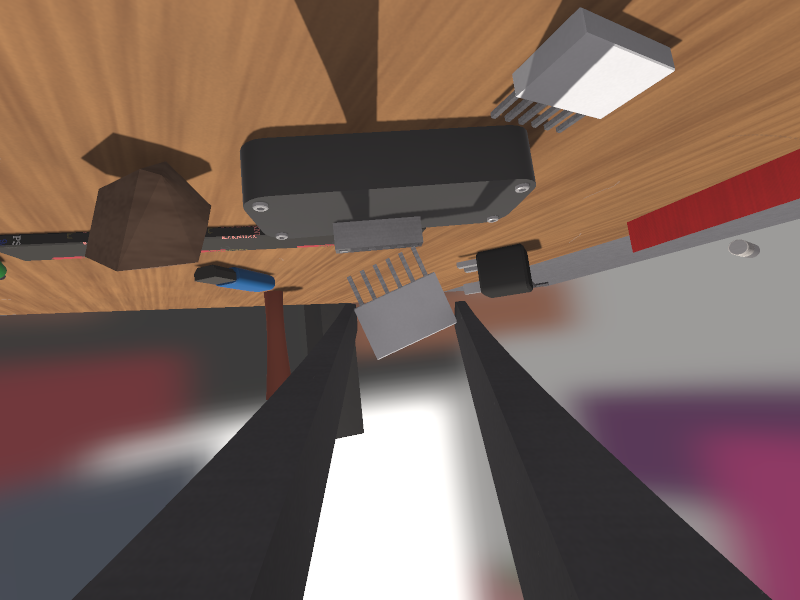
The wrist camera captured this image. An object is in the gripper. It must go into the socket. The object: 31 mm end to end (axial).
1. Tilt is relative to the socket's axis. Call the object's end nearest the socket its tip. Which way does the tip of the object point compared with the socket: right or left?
Left
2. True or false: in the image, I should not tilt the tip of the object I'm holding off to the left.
True
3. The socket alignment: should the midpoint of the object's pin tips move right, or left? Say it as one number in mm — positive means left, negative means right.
-0.1
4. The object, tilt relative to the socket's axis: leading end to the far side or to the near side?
near side
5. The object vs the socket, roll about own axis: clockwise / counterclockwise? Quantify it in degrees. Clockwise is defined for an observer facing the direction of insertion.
6° counterclockwise
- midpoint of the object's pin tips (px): [380, 261]
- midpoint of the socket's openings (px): [379, 247]
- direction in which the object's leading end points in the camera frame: [-0.42, -0.91, -0.04]
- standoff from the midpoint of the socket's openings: 4.5 mm
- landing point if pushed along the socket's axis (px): [379, 249]
